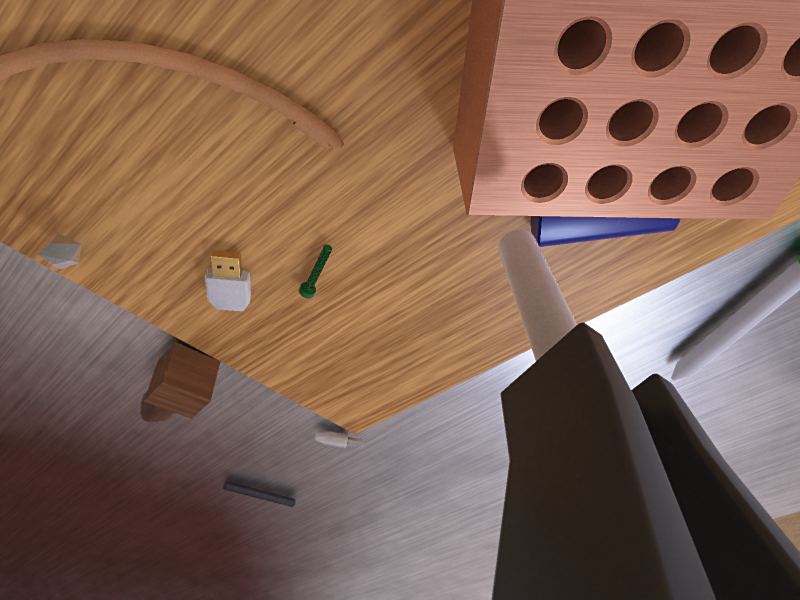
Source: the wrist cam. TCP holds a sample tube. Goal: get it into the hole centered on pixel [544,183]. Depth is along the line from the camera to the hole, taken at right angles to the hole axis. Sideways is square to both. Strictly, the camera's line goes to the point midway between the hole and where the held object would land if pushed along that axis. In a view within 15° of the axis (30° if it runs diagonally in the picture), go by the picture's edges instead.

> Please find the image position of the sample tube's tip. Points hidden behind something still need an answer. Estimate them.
(516, 245)
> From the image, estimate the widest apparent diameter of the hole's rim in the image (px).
42
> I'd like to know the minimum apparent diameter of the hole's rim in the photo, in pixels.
31
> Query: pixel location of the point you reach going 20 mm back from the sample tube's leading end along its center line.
(530, 279)
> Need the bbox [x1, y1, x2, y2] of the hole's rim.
[524, 166, 564, 199]
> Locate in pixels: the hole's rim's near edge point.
(539, 168)
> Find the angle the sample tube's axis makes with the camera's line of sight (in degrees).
30
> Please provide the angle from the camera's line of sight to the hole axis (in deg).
37
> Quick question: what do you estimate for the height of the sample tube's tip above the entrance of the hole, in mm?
16
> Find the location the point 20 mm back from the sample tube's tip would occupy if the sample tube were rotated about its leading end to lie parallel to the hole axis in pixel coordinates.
(530, 292)
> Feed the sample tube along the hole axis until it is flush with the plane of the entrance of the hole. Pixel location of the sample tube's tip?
(507, 213)
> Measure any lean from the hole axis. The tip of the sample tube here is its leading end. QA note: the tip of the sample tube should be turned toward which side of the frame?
Right
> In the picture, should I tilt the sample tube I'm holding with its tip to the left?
No
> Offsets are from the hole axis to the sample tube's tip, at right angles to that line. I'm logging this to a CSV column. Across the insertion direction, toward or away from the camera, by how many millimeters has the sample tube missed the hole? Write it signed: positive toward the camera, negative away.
-6
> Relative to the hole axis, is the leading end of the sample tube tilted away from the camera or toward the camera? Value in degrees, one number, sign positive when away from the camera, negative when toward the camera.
+13
